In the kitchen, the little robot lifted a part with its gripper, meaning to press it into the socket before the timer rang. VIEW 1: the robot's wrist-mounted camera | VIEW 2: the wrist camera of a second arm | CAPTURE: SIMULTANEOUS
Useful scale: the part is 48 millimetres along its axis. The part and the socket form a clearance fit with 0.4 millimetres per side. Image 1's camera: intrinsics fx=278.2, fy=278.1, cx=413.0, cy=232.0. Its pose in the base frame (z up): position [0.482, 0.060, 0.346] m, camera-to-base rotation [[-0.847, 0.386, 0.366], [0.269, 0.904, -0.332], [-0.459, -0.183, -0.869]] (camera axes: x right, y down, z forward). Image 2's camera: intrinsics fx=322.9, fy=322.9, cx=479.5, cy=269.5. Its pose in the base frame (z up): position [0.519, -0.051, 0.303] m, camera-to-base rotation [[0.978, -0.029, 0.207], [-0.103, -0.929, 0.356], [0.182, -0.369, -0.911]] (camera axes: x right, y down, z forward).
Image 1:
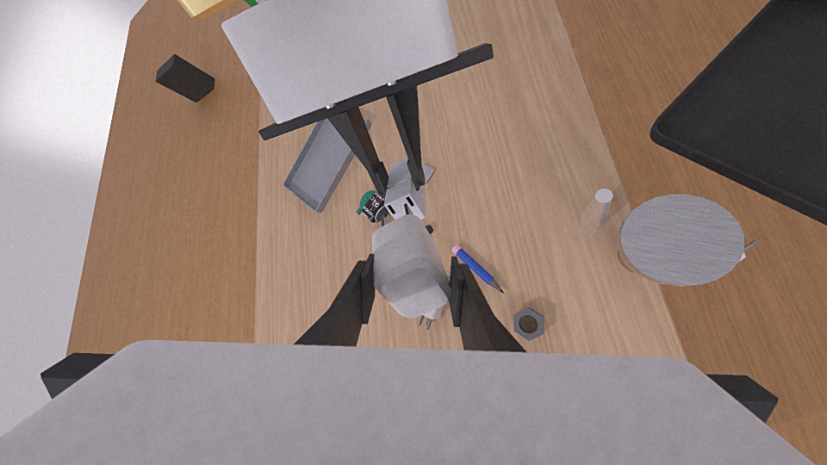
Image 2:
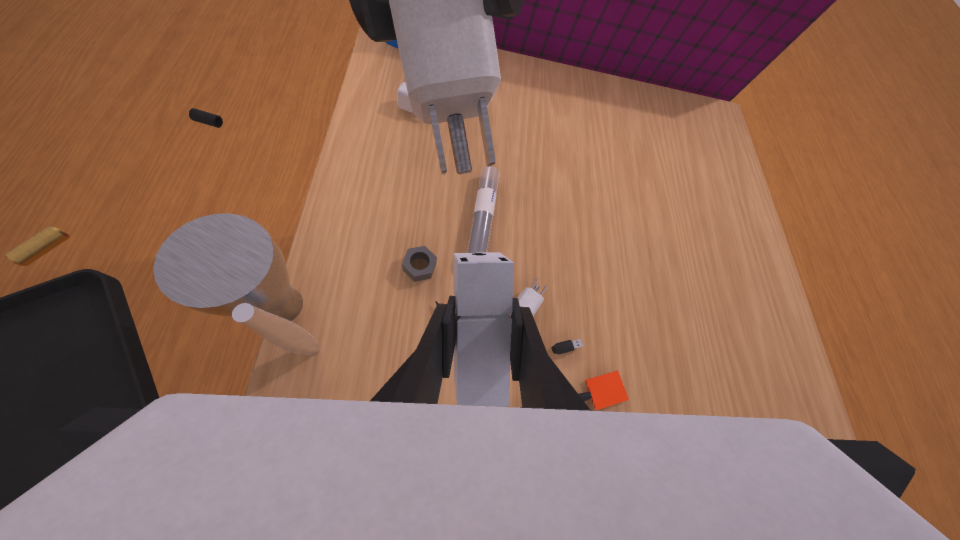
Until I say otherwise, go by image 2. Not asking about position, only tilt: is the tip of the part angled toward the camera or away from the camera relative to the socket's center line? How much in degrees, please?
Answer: away, 1°

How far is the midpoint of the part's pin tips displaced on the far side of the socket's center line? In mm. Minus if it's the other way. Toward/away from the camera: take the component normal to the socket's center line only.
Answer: -13.0

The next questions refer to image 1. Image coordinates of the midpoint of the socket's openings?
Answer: [405, 211]

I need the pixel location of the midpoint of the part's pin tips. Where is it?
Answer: [401, 221]

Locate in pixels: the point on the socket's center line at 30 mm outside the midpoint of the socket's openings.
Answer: [402, 246]

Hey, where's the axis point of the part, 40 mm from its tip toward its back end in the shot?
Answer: [412, 279]

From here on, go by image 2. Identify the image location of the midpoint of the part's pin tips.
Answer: [466, 171]

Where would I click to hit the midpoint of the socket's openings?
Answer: [481, 256]

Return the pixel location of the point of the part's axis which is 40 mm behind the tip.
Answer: [437, 9]

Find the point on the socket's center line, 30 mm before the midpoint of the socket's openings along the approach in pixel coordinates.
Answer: [482, 163]

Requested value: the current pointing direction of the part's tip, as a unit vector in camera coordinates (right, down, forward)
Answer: [0.17, 0.96, 0.22]

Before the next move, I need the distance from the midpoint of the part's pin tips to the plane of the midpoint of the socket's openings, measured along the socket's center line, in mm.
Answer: 26.3 mm

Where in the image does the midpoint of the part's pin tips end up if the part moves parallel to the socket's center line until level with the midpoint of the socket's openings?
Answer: [466, 263]

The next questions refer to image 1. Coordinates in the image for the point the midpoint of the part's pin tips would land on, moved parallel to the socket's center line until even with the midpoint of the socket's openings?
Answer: [404, 192]

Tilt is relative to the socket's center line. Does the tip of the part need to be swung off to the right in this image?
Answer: Yes.

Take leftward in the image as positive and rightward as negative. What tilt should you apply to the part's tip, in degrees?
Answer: -9°
